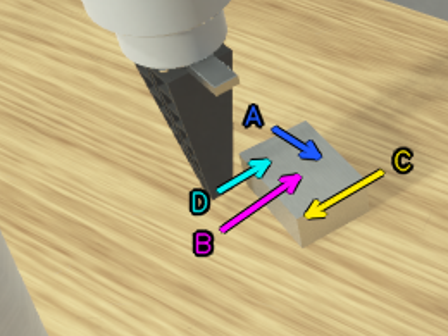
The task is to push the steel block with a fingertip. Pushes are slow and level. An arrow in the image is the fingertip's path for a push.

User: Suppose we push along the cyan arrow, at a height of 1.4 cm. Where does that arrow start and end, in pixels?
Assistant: From (219, 190) to (267, 162)

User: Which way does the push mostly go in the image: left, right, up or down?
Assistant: right

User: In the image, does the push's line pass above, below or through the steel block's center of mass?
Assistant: Above it

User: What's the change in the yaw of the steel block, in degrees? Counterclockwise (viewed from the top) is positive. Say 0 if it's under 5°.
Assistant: -27
